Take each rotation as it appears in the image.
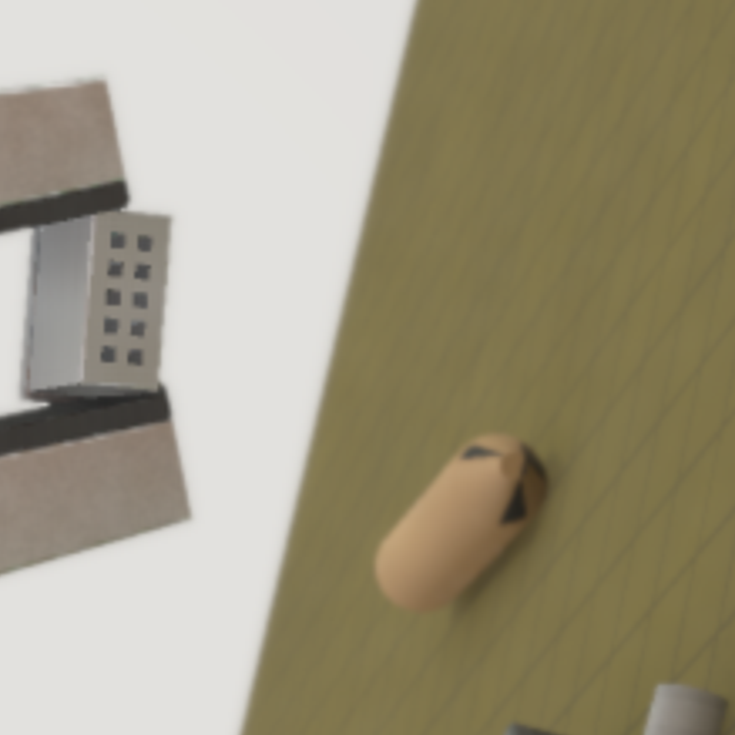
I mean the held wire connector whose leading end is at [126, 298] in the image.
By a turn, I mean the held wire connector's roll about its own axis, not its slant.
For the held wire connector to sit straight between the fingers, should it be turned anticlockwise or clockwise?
anticlockwise
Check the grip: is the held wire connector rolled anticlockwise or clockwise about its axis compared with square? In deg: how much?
18° clockwise
